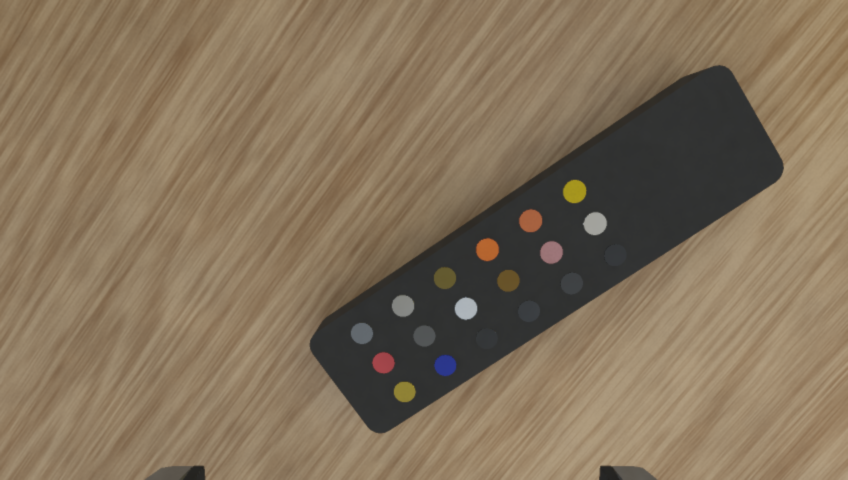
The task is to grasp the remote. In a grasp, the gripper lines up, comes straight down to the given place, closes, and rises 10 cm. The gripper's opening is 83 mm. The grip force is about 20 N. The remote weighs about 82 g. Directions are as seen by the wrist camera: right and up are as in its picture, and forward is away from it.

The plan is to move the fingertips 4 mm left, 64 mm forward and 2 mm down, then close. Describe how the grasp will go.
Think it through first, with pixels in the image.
Open fingertips: [278, 390] and [520, 390]
Their height above the table: 8 mm
Way in: clear.
The fingers overlap it by 8 mm from their tips.
They meet a corner or a slope.
That's too steep for friction to hold.
Answer: It slips out as the fingers close.

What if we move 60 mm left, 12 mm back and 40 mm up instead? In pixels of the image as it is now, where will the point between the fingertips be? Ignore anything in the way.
[81, 288]
